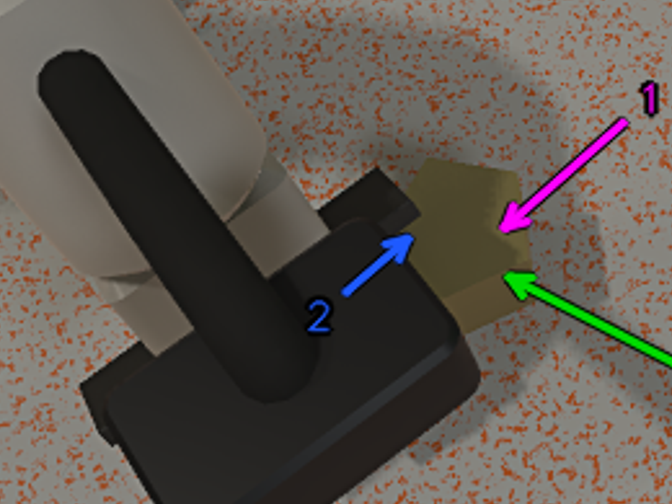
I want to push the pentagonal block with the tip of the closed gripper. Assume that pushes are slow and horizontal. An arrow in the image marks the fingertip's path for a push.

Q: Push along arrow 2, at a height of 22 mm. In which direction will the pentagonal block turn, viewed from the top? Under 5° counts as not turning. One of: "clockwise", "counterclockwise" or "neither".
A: clockwise
